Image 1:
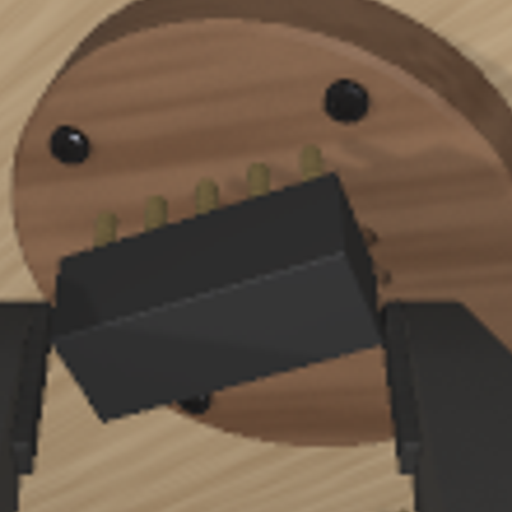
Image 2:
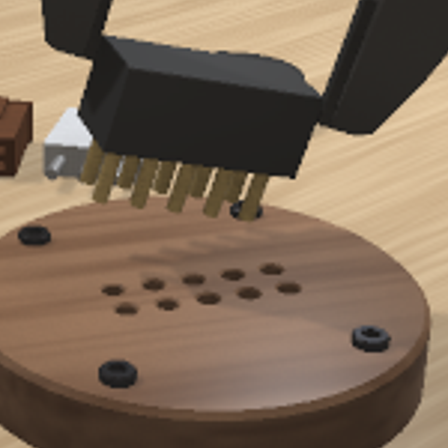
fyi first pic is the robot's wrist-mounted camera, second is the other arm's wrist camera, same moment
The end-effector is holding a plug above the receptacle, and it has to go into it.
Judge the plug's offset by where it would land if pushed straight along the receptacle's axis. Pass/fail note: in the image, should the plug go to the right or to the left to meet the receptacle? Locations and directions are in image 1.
To the right
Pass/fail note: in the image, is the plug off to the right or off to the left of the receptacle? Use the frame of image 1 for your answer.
Off to the left
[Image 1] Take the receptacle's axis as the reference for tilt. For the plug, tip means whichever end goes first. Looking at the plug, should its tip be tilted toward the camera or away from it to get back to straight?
toward
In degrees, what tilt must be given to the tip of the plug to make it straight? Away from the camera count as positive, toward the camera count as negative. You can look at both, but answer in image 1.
-5.7°
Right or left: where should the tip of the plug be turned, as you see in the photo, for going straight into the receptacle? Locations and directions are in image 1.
right
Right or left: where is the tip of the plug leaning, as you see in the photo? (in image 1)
left
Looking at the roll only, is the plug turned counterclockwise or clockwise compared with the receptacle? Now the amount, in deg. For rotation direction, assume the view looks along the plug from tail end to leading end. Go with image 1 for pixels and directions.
1.1 degrees counterclockwise
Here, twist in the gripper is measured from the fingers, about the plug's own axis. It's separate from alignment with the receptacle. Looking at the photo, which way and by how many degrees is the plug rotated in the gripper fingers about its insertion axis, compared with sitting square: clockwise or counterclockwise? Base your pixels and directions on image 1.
counterclockwise, 21.5°
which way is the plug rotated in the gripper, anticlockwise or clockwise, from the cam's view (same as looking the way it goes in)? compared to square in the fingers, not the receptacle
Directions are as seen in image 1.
anticlockwise
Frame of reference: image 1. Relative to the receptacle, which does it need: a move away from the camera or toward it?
away
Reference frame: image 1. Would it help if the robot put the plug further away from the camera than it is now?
Yes
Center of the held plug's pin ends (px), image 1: (217, 207)
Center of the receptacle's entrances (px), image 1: (275, 268)
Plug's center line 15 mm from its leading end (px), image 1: (216, 273)
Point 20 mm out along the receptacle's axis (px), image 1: (243, 352)
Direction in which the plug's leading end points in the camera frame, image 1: [0.00, -0.67, 0.74]
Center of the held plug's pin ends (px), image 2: (166, 200)
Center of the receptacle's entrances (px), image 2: (200, 288)
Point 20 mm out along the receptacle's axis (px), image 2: (204, 192)
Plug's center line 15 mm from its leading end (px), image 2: (189, 133)
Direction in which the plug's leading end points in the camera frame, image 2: [-0.23, 0.88, 0.41]
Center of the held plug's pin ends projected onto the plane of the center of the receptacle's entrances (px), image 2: (165, 244)
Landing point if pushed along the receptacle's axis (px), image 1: (234, 168)
